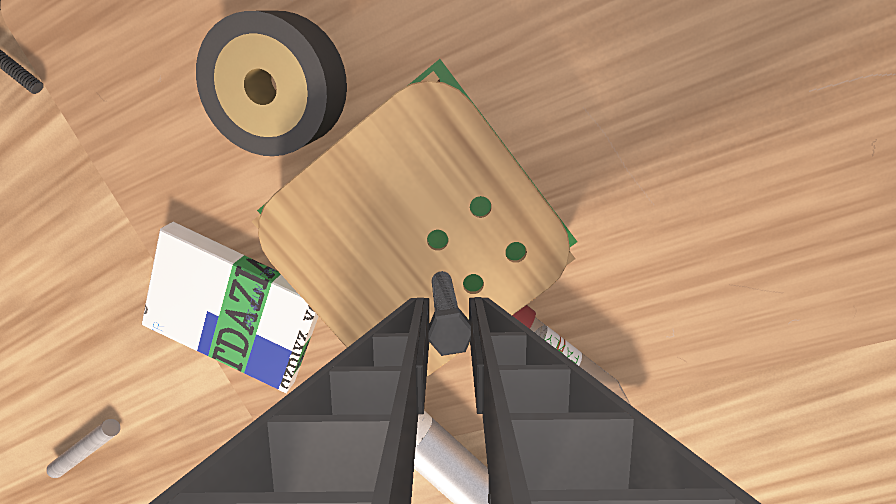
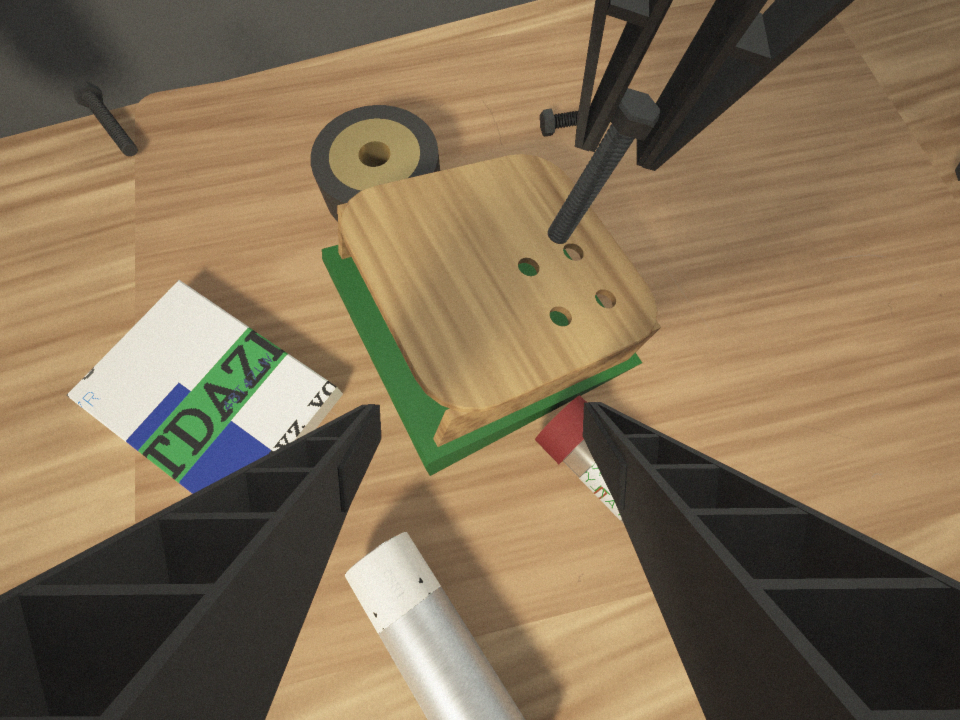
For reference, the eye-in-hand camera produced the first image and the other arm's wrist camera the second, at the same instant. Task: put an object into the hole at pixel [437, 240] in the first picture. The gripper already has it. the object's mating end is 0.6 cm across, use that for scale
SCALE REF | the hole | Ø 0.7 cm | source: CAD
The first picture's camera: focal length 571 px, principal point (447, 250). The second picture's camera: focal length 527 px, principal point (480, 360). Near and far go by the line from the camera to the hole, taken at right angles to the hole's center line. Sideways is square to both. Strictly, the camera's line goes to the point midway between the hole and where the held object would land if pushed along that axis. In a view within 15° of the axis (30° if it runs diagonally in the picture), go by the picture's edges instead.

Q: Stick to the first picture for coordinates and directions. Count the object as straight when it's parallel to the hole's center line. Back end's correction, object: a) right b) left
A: b
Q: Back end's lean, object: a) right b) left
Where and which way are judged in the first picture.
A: a
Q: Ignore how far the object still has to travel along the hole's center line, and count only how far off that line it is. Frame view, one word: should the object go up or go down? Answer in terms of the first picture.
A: up
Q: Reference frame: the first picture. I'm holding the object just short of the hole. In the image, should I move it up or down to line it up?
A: up
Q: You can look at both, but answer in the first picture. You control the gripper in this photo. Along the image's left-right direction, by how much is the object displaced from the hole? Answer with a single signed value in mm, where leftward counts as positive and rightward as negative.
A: -1.5 mm
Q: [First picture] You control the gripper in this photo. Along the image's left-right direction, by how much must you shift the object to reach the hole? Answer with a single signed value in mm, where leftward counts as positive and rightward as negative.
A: +1.5 mm
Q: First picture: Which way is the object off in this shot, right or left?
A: It's off to the right.
